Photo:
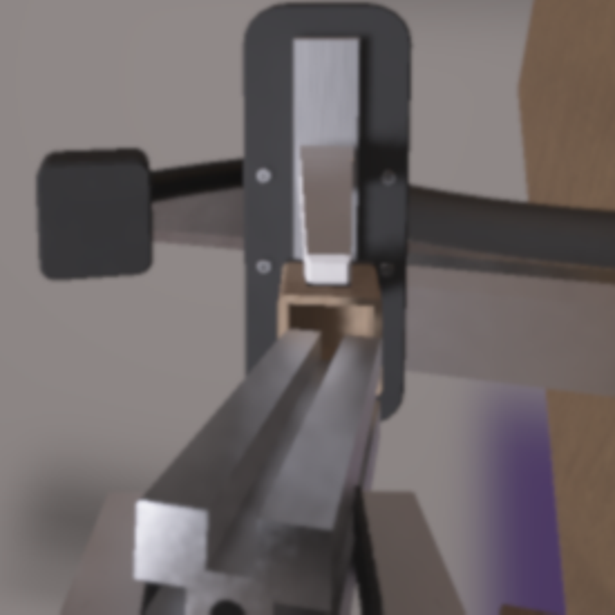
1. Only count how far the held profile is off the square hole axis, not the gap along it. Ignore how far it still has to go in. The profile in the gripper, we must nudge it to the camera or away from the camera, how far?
Away from the camera, 1.8 mm.

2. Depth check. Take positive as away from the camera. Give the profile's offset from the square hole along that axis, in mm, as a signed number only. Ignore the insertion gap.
-1.8

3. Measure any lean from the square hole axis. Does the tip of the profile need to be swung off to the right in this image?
No.

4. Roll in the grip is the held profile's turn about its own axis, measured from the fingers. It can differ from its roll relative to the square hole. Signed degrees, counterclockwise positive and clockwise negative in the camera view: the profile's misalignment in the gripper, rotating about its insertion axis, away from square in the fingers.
-3°

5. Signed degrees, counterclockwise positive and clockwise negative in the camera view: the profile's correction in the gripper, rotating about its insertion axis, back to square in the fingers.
3°

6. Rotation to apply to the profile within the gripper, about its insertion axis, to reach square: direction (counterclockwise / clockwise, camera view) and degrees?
counterclockwise, 3°

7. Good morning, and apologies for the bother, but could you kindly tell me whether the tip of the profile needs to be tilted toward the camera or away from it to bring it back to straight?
Toward

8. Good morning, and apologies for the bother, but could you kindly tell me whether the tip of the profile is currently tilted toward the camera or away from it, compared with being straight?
Away

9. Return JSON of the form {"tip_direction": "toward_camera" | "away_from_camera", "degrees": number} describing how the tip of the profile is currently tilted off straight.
{"tip_direction": "away_from_camera", "degrees": 14}
